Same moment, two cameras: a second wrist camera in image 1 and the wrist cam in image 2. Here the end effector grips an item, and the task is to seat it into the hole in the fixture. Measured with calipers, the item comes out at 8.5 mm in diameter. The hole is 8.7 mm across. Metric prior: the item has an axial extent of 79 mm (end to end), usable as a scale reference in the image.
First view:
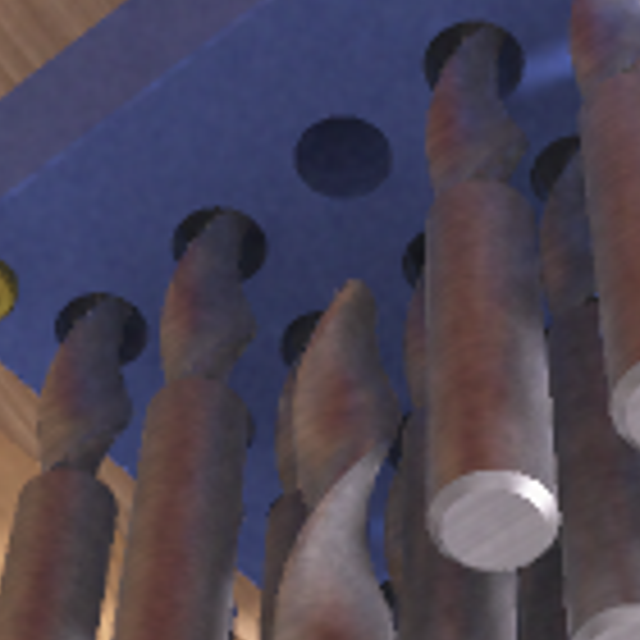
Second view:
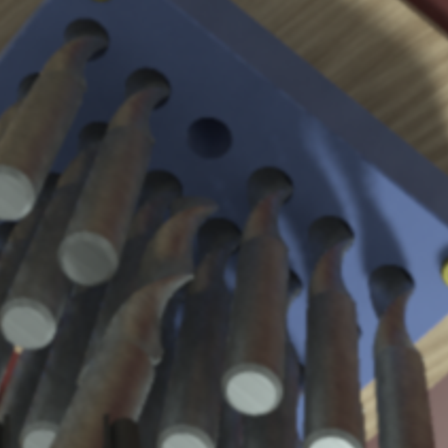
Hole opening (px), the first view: x=343, y=158
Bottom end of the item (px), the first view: x=352, y=318
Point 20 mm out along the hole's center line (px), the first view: x=336, y=290
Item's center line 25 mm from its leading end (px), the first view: x=338, y=555
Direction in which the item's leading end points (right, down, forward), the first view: [0.05, -0.60, 0.80]
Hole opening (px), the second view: x=209, y=138
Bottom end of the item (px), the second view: x=194, y=205
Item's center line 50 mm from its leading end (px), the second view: x=112, y=393
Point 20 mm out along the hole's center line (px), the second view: x=198, y=189
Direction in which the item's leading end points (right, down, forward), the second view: [0.30, -0.29, 0.91]
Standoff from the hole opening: 23.0 mm
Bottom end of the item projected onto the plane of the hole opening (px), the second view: x=207, y=145
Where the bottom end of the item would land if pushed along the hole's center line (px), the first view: x=358, y=164
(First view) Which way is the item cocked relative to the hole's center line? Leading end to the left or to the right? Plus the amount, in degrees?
Right, 1 degree
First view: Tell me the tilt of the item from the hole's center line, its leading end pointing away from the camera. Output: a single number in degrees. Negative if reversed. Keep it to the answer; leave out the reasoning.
-6
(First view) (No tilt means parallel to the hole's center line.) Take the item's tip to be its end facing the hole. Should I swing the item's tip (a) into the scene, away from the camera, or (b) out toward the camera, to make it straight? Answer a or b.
a
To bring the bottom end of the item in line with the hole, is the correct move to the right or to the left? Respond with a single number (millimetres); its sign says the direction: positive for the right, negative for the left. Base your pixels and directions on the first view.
-1.4
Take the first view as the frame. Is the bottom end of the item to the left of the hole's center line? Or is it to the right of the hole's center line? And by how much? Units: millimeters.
Right, 1.4 mm
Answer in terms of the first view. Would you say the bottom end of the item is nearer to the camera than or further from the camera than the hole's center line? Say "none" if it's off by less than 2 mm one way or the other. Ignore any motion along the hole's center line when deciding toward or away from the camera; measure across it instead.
none
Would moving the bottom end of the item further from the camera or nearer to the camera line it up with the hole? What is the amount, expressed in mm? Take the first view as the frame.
Nearer, 0.5 mm
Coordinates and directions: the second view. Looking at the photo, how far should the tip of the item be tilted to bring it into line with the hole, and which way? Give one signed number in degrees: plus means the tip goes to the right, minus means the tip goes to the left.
-6°
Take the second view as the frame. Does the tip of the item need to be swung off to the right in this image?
No.
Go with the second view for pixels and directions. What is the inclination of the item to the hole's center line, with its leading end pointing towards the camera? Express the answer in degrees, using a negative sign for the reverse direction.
+1
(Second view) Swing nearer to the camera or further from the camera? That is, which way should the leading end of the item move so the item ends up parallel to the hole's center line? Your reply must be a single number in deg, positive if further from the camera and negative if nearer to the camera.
+1
